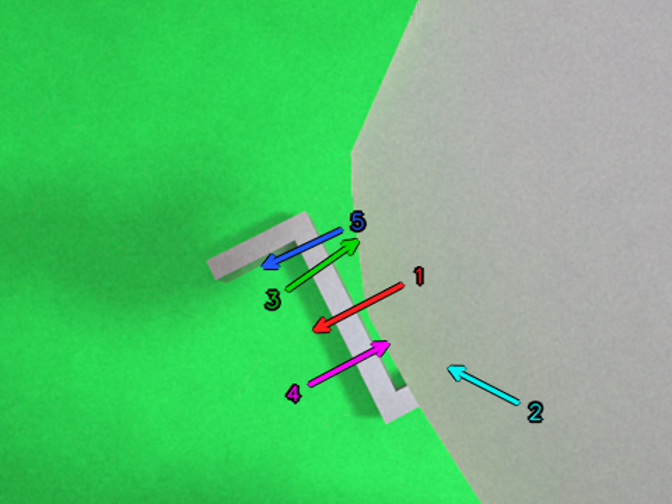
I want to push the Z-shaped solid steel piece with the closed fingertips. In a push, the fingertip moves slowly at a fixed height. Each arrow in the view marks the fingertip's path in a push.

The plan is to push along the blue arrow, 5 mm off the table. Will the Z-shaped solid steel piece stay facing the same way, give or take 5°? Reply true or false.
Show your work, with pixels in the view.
The push goes from [340, 230] to [264, 266].
In the view, it goes mostly left.
The center of mass is at [346, 314].
The push's line passes above the center of mass.
Pushing left, above the center of mass, turns it counterclockwise.
Answer: false
